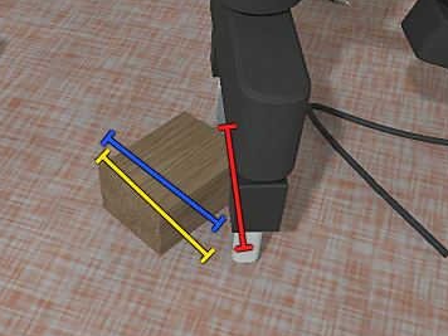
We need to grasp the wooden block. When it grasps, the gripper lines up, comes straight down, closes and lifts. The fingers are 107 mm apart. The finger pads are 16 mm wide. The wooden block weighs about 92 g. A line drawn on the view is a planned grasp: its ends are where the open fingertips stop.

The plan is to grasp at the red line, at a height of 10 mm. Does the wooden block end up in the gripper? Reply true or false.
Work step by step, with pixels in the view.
Open fingertips: (227, 126) and (243, 248)
Way in: clear.
The fingers overlap it by 28 mm from their tips.
They only catch its edge, so the first finger pushes it aside.
Answer: false
